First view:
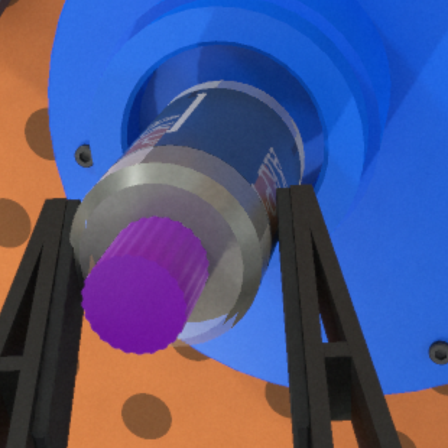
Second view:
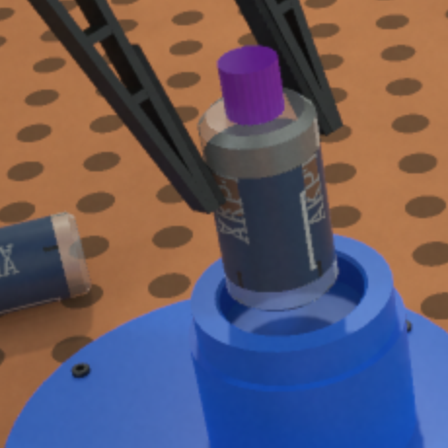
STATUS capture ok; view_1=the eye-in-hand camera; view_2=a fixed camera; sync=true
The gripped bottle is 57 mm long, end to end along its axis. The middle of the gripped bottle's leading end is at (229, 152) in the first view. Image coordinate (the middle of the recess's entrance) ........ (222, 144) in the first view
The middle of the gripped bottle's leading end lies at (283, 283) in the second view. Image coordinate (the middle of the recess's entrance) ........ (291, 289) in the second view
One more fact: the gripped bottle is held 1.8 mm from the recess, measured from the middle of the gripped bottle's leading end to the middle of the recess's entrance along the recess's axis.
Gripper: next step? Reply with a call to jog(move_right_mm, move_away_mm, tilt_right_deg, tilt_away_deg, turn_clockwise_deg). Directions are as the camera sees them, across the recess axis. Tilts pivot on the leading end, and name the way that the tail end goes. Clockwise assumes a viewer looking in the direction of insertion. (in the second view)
jog(1.6, 0.1, 0, 0, 0)
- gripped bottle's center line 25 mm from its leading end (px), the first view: (195, 206)
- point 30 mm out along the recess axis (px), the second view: (273, 176)
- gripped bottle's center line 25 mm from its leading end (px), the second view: (268, 190)
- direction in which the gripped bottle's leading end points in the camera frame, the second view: [0.12, 0.82, 0.55]
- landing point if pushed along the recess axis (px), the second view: (284, 290)
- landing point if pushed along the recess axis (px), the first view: (231, 148)
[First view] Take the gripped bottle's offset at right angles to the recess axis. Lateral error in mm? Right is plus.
1.5 mm
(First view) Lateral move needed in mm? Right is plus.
-1.5 mm
